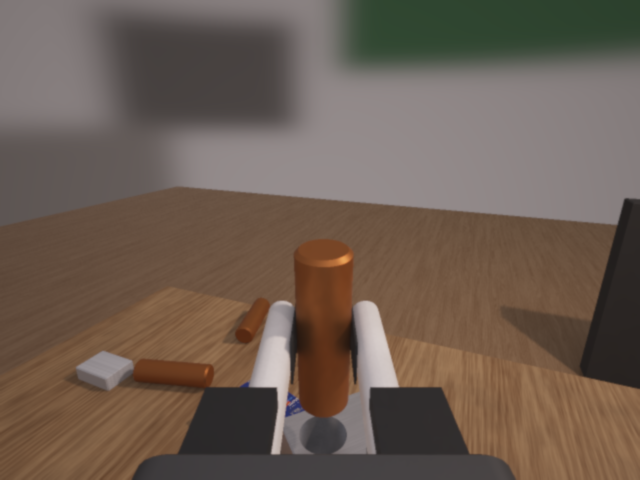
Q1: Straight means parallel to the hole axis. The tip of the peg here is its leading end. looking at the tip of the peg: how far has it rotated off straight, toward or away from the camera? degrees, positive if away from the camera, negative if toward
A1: +5°
